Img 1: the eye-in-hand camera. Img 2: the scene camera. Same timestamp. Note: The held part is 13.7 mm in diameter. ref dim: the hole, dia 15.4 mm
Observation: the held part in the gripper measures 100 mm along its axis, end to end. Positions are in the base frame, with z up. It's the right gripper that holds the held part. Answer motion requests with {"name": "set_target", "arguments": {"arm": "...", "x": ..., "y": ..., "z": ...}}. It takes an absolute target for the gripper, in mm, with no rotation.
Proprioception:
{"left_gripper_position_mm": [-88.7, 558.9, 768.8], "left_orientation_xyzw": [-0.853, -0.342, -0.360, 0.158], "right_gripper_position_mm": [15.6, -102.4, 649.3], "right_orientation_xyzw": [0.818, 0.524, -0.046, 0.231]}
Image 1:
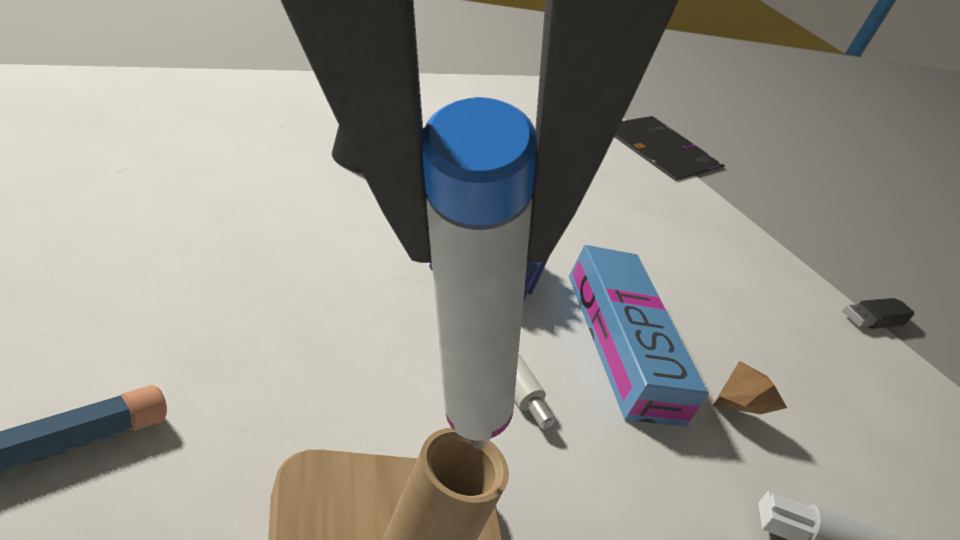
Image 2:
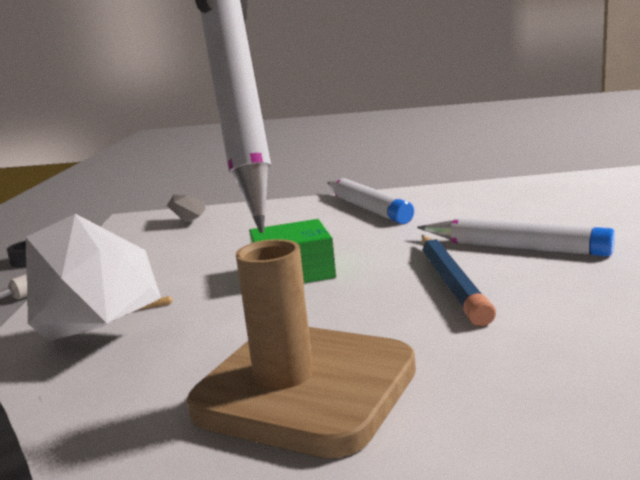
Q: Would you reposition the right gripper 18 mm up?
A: {"name": "set_target", "arguments": {"arm": "right", "x": 15.6, "y": -102.4, "z": 667.3}}
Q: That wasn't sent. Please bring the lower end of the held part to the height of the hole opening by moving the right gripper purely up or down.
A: {"name": "set_target", "arguments": {"arm": "right", "x": 15.6, "y": -102.4, "z": 642.9}}
